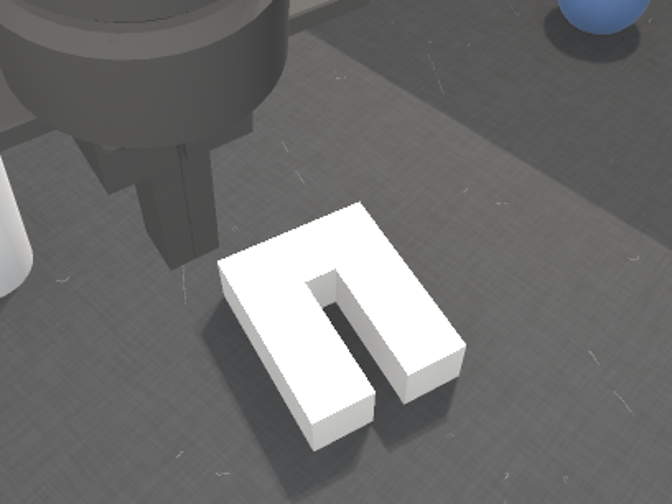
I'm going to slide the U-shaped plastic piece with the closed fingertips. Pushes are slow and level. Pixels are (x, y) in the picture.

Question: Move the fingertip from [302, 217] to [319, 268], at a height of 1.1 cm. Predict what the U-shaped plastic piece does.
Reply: It slides along with almost no turn.
